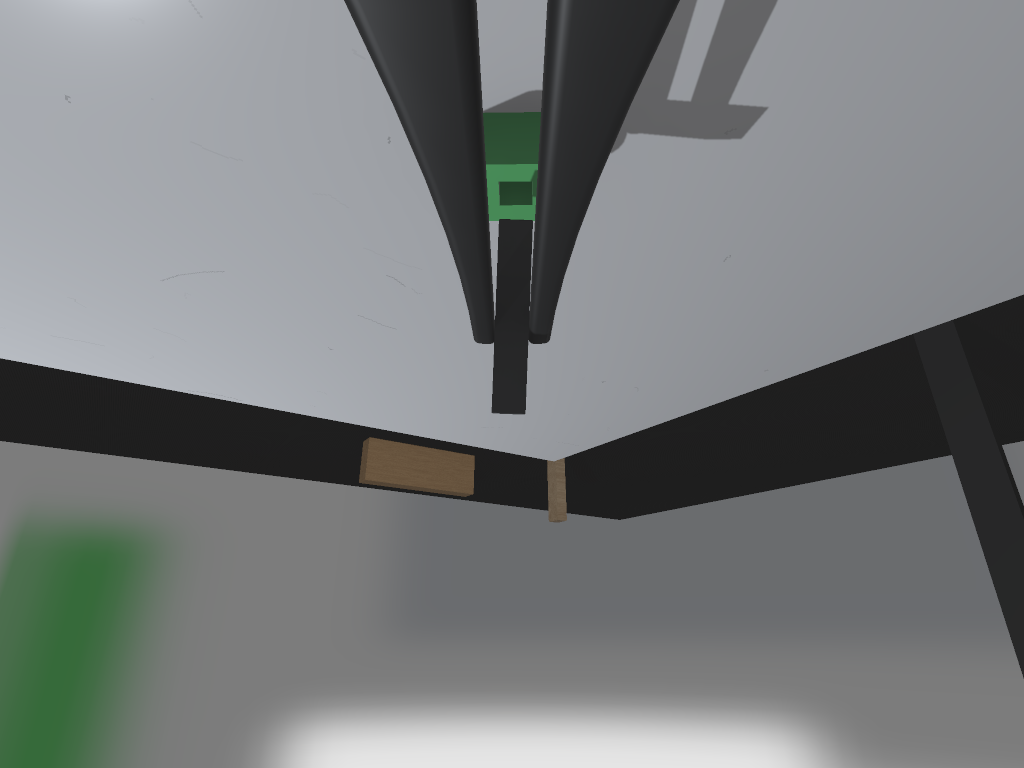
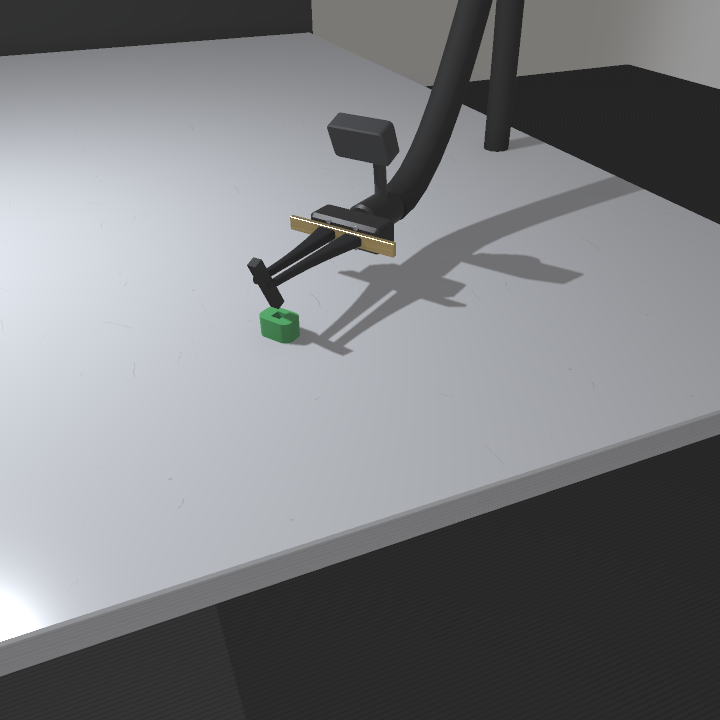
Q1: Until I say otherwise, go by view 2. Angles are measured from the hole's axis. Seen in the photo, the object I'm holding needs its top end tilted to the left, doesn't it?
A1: No
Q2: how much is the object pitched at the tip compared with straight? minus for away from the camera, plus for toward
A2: -16°
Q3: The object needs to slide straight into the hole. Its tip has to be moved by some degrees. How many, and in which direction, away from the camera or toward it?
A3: 16 degrees, toward the camera.
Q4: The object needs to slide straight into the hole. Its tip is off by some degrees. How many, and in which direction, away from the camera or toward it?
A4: 16 degrees, away from the camera.
